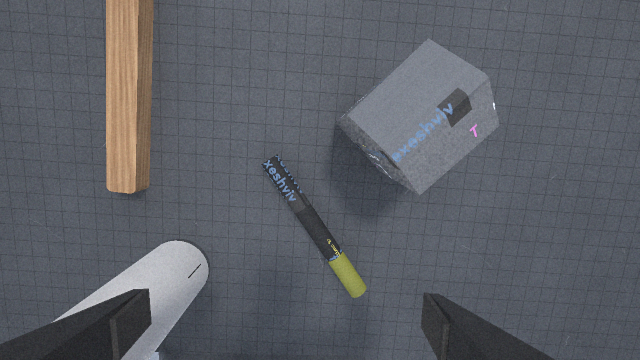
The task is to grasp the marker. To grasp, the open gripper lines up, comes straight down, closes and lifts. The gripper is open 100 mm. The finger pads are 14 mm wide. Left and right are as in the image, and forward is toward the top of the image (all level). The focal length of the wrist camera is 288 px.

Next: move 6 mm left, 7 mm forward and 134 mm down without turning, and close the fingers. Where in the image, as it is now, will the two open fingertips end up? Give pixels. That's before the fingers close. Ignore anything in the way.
(235, 201) and (356, 204)

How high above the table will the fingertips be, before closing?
14 mm

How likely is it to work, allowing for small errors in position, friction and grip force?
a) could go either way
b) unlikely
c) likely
b
